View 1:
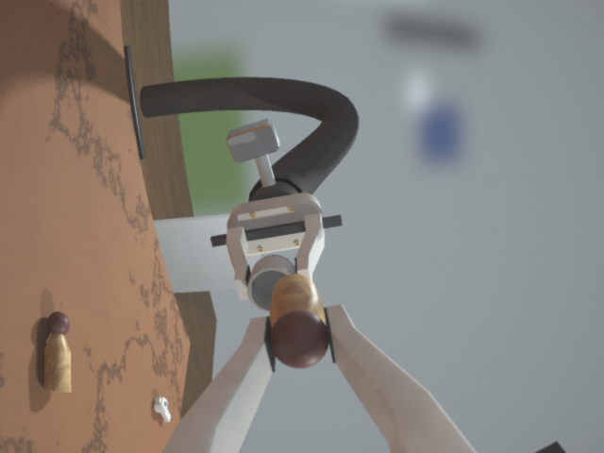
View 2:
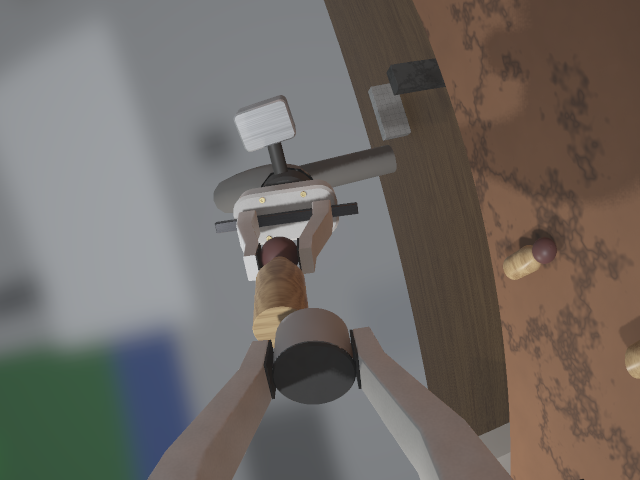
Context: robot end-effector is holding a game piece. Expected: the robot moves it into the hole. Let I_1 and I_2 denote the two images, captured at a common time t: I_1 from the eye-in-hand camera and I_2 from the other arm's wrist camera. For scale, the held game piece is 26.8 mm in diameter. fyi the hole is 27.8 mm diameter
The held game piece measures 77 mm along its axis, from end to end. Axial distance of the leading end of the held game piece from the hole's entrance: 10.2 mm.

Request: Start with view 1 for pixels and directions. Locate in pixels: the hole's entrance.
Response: [272, 291]
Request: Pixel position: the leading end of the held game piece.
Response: [294, 295]
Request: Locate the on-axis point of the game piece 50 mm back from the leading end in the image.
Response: [298, 326]
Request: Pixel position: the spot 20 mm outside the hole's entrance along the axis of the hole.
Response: [270, 305]
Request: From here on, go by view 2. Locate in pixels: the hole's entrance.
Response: [312, 338]
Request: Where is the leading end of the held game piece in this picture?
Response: [281, 329]
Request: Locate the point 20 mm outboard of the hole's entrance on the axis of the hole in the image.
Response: [311, 313]
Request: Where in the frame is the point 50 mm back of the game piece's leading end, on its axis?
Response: [280, 269]
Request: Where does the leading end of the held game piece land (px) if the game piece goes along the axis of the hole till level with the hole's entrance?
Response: [280, 343]
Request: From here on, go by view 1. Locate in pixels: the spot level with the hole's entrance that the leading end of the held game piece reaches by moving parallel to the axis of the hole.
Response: [294, 288]
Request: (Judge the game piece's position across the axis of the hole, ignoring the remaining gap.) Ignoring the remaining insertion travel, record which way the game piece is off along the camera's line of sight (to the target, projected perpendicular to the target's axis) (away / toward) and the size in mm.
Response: Toward, 3 mm
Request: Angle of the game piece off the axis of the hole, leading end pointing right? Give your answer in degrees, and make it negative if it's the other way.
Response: 0
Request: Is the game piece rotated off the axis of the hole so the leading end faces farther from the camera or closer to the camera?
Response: Farther
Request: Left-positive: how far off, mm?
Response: -14 mm
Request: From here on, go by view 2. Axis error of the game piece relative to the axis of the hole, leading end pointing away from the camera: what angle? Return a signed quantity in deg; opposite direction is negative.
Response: 8
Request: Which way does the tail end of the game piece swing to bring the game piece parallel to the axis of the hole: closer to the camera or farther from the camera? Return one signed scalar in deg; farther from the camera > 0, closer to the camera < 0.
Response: 8
